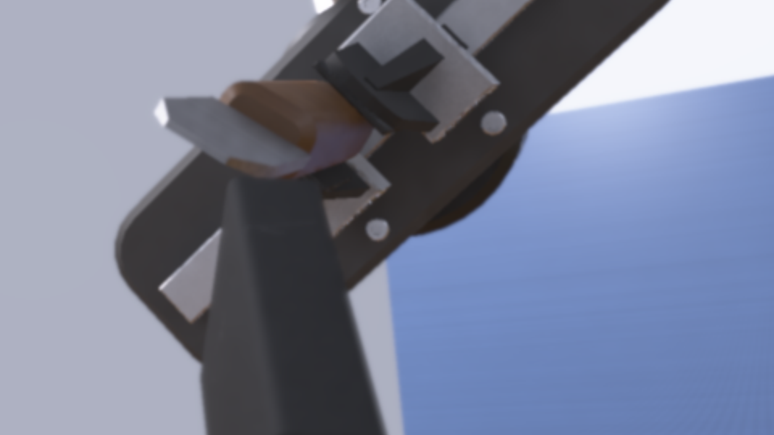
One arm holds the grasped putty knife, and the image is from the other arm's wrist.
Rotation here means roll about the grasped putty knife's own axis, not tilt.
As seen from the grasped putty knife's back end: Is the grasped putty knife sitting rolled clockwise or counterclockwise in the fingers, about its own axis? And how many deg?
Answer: clockwise, 14°
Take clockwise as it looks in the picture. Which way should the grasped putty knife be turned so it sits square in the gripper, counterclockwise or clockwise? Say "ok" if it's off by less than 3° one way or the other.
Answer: clockwise
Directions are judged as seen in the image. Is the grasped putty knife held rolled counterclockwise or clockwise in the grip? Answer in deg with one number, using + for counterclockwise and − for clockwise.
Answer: 14
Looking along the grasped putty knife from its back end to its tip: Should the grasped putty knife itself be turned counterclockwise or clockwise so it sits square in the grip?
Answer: counterclockwise
